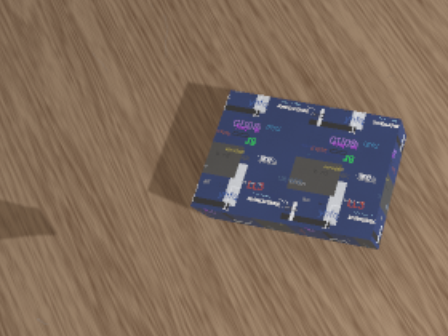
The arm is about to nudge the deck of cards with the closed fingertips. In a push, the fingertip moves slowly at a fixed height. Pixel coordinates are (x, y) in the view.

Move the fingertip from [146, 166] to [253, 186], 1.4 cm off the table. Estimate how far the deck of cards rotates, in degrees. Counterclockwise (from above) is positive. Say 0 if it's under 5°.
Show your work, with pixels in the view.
In the view, it goes mostly right.
The center of mass is at [303, 169]. Projected to the push's height, it's at [300, 165].
The push's line passes below the center of mass.
Pushing right, below the center of mass, turns it counterclockwise.
Answer: 20
